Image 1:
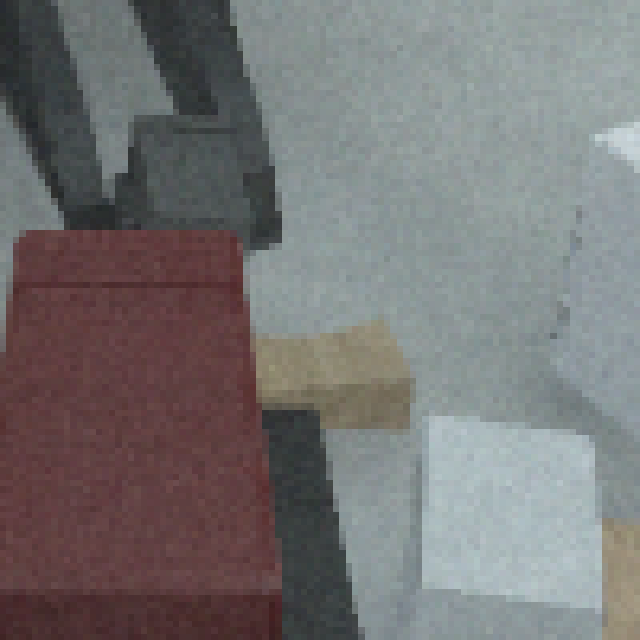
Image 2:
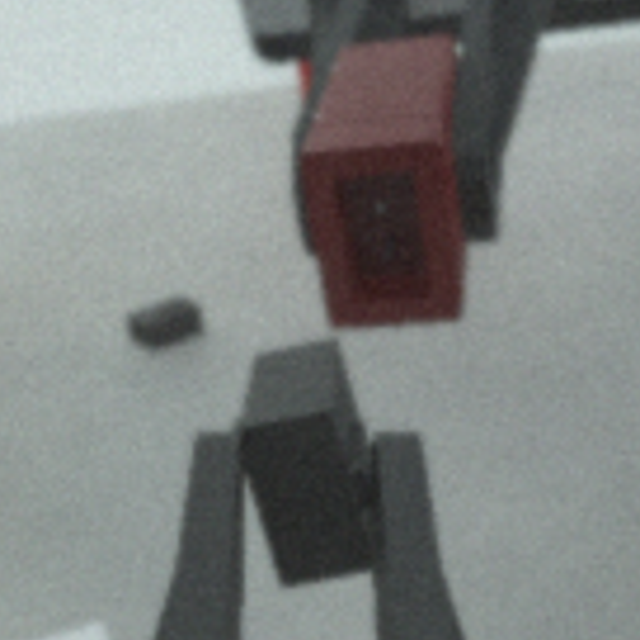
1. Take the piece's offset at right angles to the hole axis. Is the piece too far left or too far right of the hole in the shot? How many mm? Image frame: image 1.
Right, 5.3 mm

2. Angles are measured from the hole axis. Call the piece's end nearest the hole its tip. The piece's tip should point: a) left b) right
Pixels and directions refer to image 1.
a

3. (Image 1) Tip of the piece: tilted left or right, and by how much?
Right by 5°

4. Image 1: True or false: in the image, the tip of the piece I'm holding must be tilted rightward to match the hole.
False

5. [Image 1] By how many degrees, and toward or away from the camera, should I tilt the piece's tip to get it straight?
4 degrees, toward the camera.

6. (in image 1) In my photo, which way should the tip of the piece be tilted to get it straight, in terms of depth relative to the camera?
Toward the camera

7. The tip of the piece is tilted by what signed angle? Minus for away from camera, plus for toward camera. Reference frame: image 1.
-4°

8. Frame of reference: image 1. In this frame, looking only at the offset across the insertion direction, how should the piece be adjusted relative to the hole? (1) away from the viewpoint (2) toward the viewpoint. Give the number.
2
